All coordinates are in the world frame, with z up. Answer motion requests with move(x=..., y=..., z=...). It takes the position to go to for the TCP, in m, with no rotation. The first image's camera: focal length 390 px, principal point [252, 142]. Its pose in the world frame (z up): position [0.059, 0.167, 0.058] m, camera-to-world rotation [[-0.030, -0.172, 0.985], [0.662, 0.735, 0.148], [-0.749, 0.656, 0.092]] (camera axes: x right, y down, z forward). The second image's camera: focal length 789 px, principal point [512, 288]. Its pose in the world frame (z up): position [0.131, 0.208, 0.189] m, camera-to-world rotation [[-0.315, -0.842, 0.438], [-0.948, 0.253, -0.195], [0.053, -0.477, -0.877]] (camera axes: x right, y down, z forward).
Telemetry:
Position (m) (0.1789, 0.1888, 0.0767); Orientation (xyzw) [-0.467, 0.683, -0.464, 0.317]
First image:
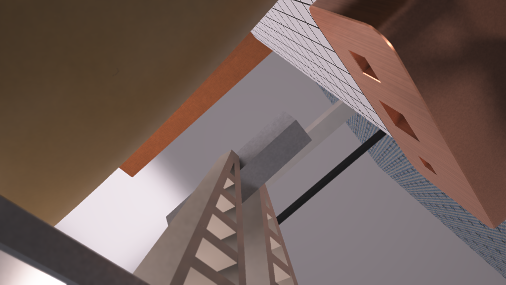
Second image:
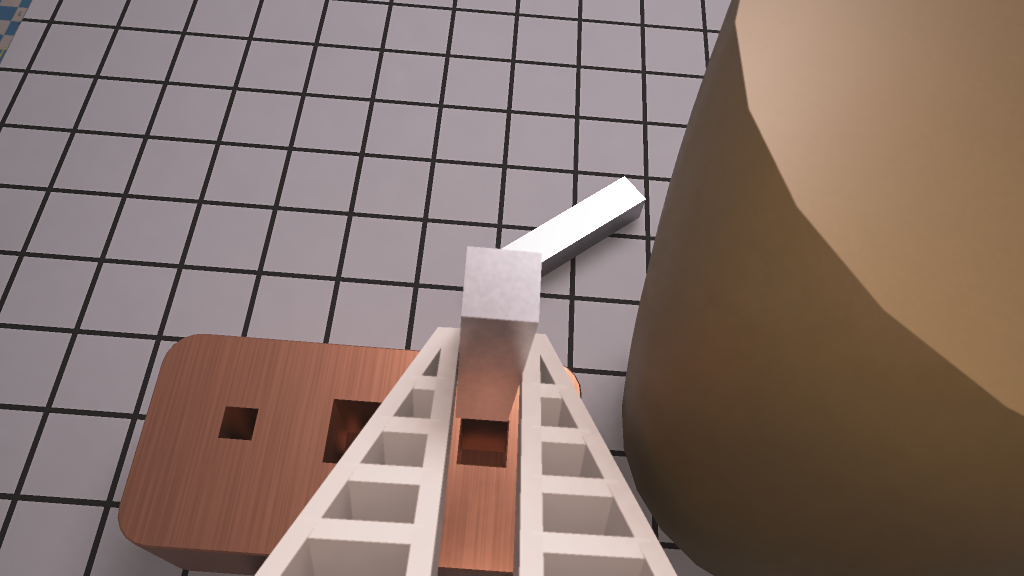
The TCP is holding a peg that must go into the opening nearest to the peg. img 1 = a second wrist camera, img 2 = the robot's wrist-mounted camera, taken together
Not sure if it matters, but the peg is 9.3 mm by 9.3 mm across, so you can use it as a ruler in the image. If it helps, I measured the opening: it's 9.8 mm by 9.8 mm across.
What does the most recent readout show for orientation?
[-0.467, 0.683, -0.464, 0.317]
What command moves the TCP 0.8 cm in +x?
move(x=0.1869, y=0.1888, z=0.0767)
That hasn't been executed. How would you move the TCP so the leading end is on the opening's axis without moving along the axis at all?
move(x=0.1783, y=0.1884, z=0.0767)
